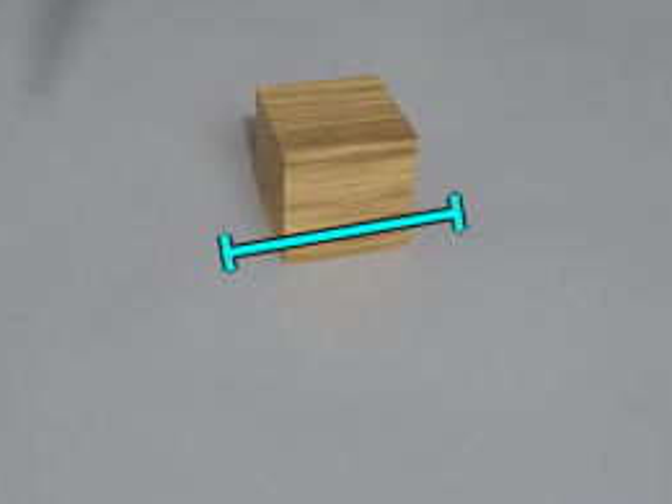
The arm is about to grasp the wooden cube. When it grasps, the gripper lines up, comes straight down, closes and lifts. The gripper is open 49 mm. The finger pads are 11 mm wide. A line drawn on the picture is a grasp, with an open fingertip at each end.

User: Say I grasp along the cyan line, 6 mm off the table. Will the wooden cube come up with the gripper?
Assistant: Yes
